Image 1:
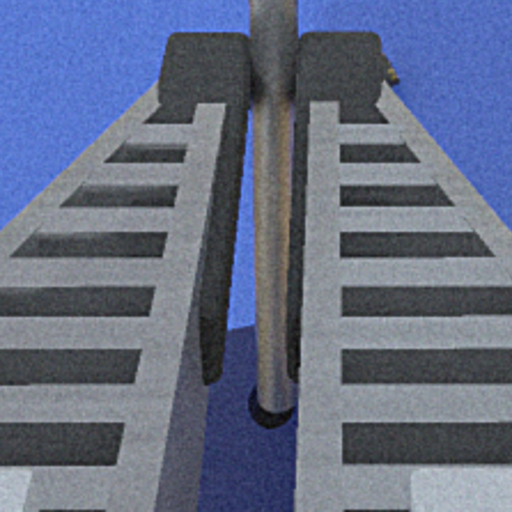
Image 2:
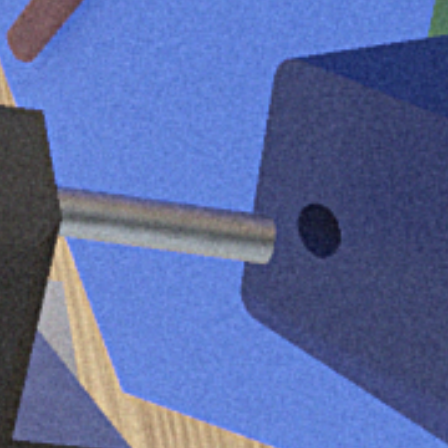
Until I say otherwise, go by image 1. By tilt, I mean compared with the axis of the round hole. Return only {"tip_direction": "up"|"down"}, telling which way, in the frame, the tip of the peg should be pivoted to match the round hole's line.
{"tip_direction": "up"}

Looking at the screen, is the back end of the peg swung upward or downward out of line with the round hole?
upward

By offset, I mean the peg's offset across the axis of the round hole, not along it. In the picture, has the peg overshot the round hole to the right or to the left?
It has overshot to the right.
